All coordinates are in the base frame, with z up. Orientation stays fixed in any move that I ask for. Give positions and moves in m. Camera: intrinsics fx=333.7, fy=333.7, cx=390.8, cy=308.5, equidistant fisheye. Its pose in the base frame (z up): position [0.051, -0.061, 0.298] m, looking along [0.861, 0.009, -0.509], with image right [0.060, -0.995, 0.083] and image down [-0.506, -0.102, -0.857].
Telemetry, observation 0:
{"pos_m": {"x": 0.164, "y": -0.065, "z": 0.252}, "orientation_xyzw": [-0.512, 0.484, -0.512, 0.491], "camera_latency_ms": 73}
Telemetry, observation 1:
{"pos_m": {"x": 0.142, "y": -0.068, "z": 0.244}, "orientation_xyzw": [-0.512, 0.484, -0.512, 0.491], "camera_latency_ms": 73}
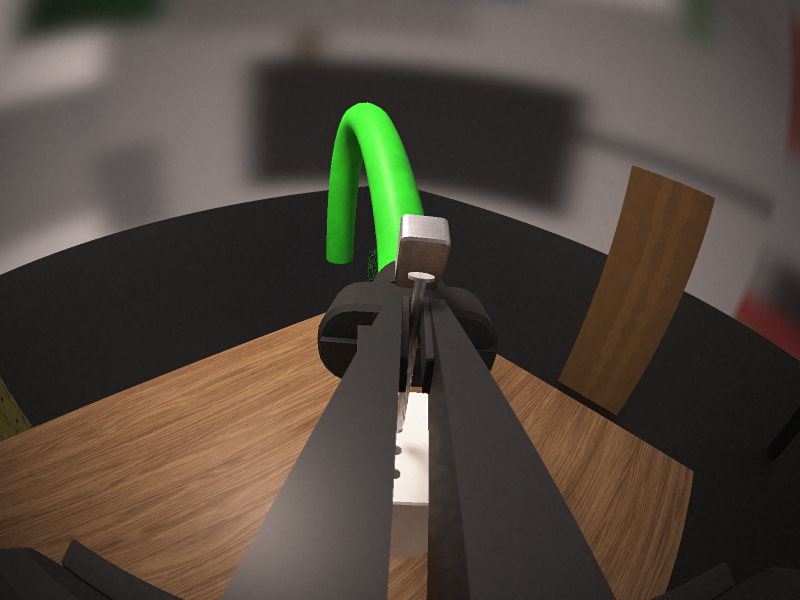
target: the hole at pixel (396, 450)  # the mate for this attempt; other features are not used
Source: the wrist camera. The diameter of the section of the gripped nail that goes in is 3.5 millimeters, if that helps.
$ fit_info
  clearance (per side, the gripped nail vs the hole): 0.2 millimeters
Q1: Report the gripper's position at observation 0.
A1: {"x": 0.164, "y": -0.065, "z": 0.252}
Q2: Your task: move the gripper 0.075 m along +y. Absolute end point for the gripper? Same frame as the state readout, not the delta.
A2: {"x": 0.142, "y": 0.007, "z": 0.244}
